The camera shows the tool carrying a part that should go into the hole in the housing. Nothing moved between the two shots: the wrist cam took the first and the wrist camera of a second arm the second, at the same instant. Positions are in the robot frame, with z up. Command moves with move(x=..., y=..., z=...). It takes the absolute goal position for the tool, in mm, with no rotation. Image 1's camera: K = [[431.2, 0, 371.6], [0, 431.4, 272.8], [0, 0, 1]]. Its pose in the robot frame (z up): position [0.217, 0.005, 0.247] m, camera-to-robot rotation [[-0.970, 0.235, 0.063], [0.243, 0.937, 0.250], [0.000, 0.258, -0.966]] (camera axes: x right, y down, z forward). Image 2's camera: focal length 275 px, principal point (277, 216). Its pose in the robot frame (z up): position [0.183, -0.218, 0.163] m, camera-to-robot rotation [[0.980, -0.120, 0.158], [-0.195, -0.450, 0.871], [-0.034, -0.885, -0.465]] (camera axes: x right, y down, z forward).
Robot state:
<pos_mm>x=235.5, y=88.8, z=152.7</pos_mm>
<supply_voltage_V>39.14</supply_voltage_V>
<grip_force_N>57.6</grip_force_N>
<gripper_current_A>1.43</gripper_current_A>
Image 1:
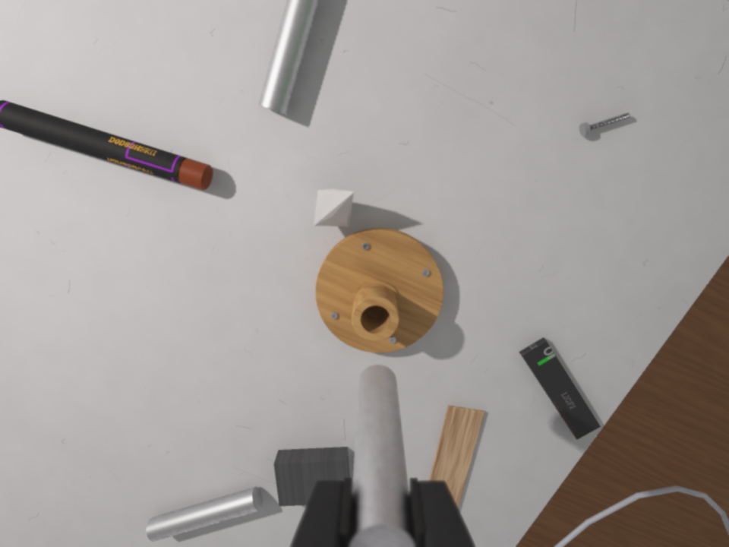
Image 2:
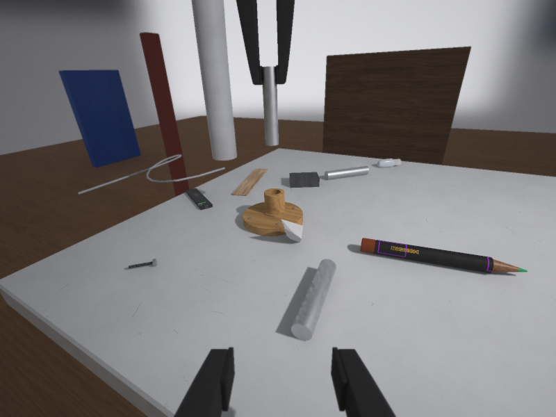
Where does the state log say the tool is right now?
x=235.5, y=88.8, z=152.7
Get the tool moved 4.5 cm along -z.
move(x=235.5, y=88.8, z=107.7)
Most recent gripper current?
1.43 A
